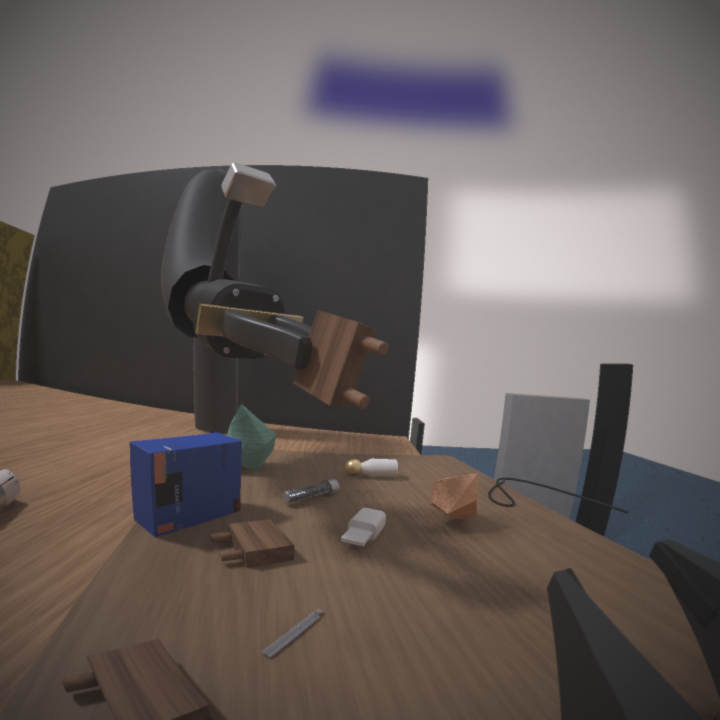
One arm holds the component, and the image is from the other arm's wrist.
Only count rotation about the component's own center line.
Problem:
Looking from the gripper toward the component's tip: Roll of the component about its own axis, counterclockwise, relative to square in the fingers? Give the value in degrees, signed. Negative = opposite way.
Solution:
9.2
